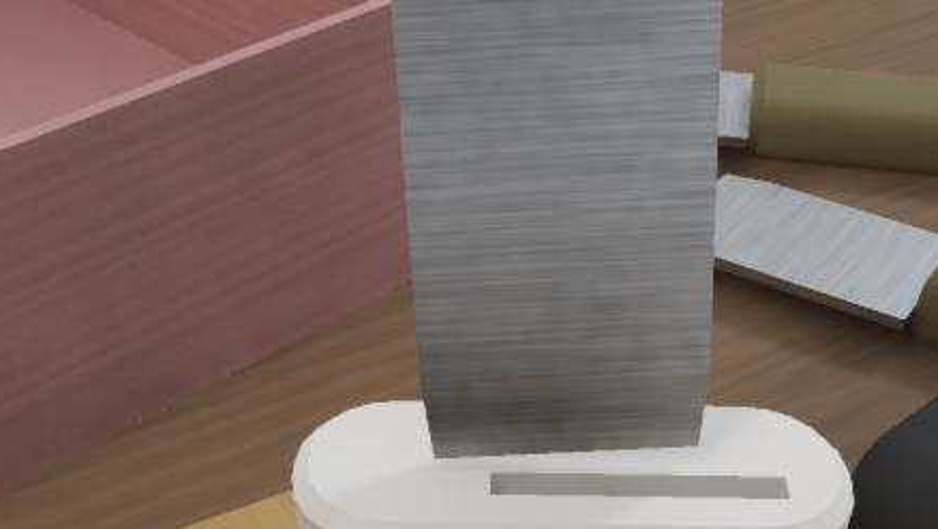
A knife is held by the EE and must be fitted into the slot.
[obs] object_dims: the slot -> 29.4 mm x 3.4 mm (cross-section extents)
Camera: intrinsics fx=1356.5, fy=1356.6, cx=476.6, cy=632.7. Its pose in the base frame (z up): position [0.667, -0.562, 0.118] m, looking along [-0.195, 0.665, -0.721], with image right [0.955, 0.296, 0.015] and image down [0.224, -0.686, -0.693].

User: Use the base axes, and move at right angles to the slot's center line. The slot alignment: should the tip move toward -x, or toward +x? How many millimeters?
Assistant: +x, 7.9 mm
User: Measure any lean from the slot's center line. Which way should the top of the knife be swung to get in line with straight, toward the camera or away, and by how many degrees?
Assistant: Toward the camera, 16°
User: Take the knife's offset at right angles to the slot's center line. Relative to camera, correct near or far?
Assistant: Near
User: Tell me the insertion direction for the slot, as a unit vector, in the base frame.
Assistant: [0.00, 0.00, -1.00]
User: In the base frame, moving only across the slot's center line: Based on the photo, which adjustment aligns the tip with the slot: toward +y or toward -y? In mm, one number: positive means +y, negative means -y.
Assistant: -1.2
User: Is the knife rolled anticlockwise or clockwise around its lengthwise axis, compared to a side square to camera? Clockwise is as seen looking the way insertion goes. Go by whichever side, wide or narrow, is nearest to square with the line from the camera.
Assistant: Anticlockwise
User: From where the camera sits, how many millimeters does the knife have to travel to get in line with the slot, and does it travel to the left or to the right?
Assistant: 7.6 mm, to the right
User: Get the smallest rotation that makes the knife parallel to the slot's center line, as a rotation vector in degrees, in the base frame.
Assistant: [15, 9, 0]
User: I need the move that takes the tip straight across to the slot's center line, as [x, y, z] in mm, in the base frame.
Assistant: [7.9, -1.2, 0.0]
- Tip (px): [565, 450]
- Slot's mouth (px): [639, 485]
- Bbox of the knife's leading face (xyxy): [436, 442, 696, 458]
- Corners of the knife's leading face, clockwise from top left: [436, 455], [695, 442], [696, 446], [436, 458]
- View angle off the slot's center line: 51°
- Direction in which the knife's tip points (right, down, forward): [0.05, 0.87, 0.49]
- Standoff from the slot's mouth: 1.4 mm
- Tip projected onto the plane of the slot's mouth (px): [564, 462]
